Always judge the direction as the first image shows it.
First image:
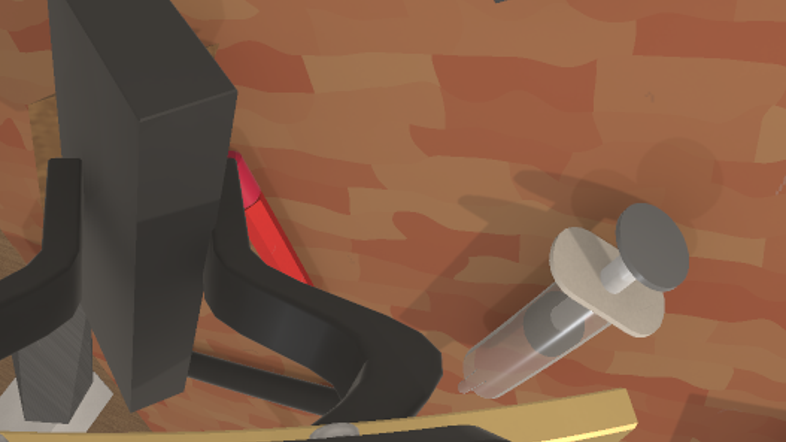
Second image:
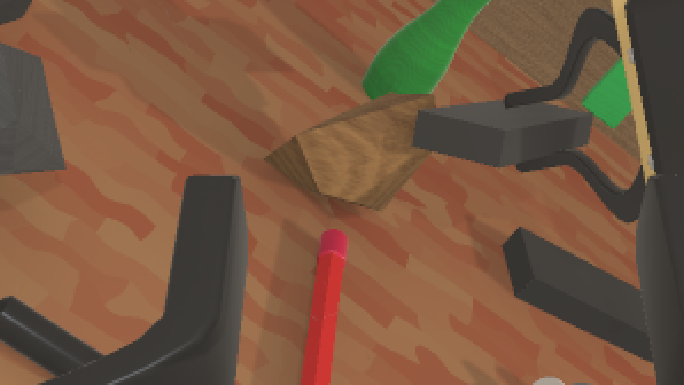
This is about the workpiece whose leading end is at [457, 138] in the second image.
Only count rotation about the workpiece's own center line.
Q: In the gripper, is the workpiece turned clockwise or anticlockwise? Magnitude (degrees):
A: Anticlockwise, 22 deg

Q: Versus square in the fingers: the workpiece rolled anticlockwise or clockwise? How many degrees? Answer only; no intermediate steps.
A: Anticlockwise, 22 deg
